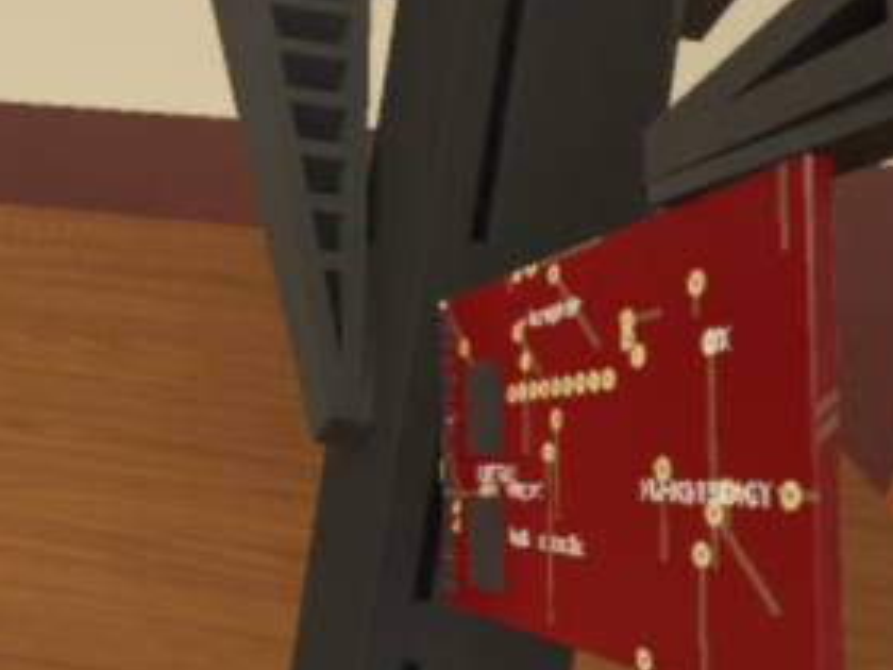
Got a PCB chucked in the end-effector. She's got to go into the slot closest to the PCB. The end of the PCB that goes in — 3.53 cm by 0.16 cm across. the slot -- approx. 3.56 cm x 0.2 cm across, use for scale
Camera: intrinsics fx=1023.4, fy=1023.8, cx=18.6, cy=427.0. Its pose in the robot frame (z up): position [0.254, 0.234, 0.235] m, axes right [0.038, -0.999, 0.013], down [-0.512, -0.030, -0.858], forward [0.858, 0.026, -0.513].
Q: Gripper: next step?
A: Twist the PCB 9 deg clockwise, as seen from its back end. Then slide it straight in.
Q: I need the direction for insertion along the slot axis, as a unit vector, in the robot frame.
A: [0.85, 0.00, -0.53]
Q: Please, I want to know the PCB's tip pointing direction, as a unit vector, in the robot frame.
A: [0.84, -0.01, -0.54]
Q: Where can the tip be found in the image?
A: [448, 451]
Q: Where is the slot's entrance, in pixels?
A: [448, 451]
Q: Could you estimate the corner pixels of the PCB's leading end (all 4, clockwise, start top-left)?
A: [439, 303], [453, 303], [457, 601], [443, 601]
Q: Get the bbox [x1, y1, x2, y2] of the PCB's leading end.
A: [439, 303, 457, 601]
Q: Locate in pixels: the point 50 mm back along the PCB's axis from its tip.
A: [723, 444]
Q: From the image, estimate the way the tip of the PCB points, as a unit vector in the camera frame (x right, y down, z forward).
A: [0.04, 0.03, 1.00]
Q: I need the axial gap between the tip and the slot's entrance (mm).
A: 0.3 mm
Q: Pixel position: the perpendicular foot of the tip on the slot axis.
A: [449, 451]
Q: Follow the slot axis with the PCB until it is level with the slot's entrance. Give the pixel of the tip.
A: [447, 451]
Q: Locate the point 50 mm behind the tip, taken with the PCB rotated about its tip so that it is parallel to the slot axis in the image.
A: [731, 451]
